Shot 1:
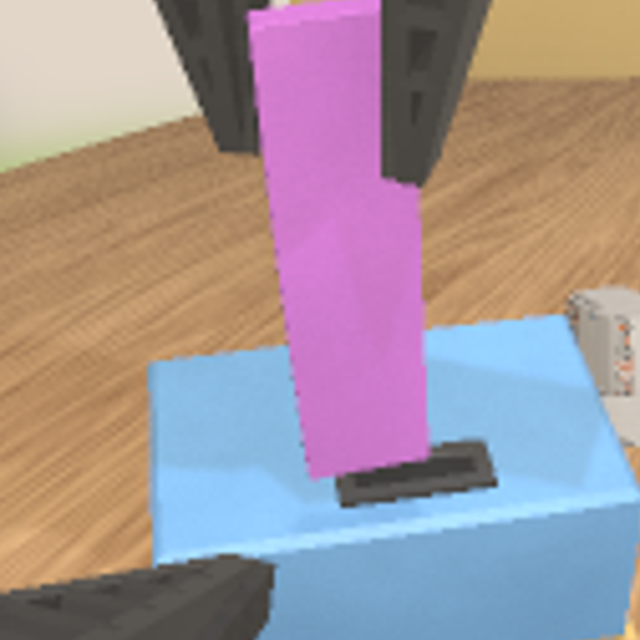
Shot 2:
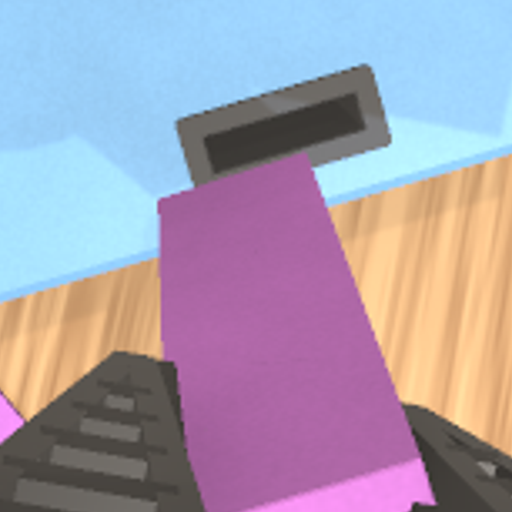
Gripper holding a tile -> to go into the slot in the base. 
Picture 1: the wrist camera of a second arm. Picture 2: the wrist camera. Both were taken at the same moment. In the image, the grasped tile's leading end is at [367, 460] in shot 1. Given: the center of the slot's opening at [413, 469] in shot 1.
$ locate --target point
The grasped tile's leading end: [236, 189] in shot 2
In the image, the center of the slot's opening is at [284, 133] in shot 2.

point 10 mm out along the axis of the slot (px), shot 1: [412, 426]
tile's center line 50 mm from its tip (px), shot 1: [345, 225]
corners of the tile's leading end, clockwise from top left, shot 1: [306, 462], [424, 440], [429, 458], [310, 481]
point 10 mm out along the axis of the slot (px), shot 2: [291, 145]
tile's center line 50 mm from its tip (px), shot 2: [266, 342]
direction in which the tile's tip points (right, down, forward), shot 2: [0.01, -0.24, 0.97]
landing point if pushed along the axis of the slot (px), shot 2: [232, 179]
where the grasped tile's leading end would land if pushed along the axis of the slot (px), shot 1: [369, 491]
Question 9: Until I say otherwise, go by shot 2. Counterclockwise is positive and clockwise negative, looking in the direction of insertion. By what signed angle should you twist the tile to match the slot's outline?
-2°
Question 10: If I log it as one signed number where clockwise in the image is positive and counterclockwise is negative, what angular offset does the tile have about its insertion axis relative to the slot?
-2°
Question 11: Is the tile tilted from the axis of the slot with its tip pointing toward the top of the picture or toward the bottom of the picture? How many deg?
up, 7°
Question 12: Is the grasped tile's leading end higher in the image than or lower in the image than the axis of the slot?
lower
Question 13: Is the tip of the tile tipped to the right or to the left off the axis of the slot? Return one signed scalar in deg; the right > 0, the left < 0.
0
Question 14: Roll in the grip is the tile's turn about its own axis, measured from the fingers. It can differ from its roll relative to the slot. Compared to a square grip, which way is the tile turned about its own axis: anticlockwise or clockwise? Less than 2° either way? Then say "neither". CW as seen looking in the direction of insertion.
anticlockwise
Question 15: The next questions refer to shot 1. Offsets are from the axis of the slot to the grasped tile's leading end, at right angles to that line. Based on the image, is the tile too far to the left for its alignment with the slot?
Yes
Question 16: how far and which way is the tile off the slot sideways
7.8 mm left
